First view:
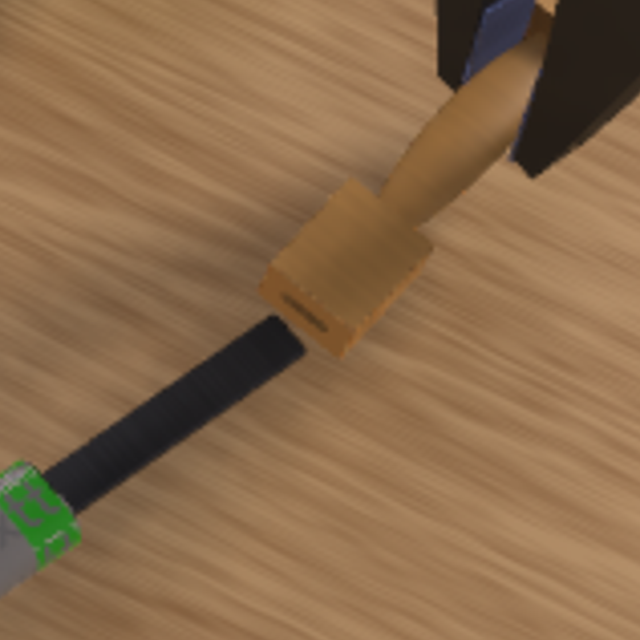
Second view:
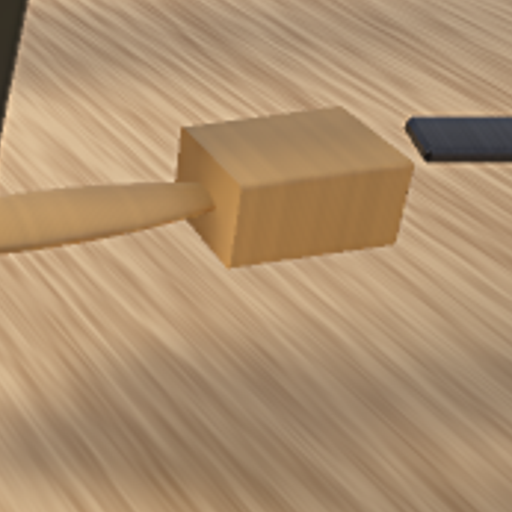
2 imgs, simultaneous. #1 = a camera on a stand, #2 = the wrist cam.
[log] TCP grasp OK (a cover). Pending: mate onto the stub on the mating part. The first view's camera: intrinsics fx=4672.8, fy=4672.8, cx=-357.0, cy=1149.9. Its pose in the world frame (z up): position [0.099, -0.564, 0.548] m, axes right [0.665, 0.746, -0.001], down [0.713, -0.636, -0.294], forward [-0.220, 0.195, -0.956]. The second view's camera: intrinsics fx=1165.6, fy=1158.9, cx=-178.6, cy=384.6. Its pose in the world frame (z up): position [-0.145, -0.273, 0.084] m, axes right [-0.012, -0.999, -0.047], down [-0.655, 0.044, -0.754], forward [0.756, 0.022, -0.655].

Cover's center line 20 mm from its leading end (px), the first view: [403, 205]
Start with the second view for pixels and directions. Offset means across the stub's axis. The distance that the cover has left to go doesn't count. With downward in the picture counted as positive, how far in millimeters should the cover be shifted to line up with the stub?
-3 mm
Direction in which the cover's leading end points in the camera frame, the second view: [0.99, -0.15, 0.06]
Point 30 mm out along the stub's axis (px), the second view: [94, 141]
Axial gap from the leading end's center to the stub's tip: 4 mm
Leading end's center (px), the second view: [368, 173]
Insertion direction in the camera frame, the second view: [1.00, 0.01, -0.09]
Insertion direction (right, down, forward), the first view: [-0.80, 0.57, -0.18]
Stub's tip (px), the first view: [291, 332]
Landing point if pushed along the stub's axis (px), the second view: [413, 173]
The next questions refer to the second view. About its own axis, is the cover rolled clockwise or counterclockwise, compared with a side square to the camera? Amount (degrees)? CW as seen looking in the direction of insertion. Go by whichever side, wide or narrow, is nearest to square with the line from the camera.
29.5° clockwise
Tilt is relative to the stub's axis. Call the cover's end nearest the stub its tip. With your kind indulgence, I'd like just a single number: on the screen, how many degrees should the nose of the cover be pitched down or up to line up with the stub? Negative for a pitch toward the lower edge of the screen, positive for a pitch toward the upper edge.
-7.3°
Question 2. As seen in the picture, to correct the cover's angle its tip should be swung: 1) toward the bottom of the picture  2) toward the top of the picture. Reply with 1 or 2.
1
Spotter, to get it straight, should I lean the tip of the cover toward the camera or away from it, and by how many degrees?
Toward the camera, 10.2°
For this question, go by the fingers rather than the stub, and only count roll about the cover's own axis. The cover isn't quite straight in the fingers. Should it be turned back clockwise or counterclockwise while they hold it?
It should be turned back clockwise, 4.7 degrees.
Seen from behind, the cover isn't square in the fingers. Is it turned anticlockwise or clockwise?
anticlockwise
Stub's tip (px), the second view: [414, 139]
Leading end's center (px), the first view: [304, 312]
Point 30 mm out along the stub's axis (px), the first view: [478, 202]
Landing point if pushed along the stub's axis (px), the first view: [278, 330]
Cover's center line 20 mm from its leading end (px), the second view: [165, 201]
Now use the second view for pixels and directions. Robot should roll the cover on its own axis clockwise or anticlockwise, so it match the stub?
clockwise
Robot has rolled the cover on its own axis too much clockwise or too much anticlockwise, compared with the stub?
anticlockwise
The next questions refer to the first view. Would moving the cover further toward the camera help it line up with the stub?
Yes
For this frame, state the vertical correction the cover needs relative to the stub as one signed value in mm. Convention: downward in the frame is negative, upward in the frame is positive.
-1 mm
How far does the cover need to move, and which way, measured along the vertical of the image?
1 mm toward the bottom
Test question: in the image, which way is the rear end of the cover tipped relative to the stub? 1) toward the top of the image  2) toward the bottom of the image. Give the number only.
1
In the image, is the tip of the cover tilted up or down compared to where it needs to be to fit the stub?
down
